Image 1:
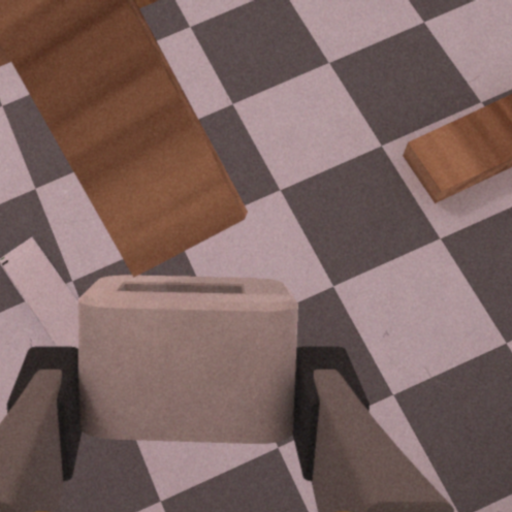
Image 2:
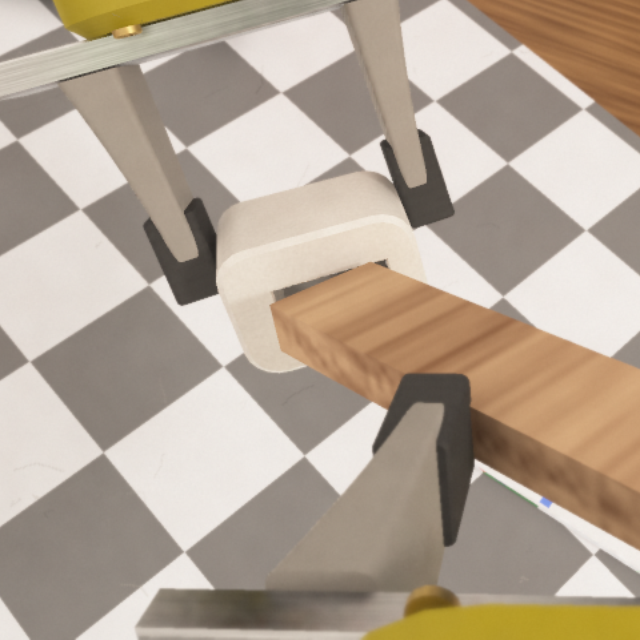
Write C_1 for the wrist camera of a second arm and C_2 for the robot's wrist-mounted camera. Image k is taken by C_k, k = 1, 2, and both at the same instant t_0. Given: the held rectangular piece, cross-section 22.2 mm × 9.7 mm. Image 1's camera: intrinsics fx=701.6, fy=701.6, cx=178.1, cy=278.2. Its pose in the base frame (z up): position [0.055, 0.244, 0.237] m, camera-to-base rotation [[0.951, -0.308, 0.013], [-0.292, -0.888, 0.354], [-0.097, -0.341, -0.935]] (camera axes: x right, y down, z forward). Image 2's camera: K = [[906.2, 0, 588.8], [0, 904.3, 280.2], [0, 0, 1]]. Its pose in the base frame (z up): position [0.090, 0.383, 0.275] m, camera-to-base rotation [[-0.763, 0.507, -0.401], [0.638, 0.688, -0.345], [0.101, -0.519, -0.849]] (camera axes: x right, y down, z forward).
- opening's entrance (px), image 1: [182, 287]
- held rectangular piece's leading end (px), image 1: [191, 244]
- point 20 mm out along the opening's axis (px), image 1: [183, 179]
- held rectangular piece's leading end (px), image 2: [326, 304]
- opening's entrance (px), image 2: [337, 296]
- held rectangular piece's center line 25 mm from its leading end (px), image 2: [408, 343]
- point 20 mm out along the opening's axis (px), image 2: [348, 349]
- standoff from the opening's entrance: 8.6 mm
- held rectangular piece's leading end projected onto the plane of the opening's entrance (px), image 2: [322, 283]
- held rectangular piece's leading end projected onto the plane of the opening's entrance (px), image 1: [190, 291]

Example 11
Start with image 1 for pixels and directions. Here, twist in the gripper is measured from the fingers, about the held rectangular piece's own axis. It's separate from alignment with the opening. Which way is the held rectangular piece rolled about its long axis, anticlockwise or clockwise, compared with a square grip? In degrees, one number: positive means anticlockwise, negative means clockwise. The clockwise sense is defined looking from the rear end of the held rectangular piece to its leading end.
5

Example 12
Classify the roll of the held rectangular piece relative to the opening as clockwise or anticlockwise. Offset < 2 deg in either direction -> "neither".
clockwise

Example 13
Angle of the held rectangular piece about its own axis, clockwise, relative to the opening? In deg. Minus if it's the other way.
7

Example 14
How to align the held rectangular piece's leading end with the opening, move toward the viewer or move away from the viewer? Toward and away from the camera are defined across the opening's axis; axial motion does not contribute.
away

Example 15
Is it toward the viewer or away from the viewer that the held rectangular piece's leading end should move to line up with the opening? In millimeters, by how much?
3.9 mm away

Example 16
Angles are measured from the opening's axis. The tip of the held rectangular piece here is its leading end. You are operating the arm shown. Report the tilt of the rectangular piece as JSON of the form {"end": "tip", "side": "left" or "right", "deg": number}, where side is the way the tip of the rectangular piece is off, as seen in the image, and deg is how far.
{"end": "tip", "side": "right", "deg": 30}

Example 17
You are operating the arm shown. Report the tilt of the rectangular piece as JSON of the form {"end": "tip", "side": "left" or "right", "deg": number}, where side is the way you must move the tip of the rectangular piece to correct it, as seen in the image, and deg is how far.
{"end": "tip", "side": "left", "deg": 30}
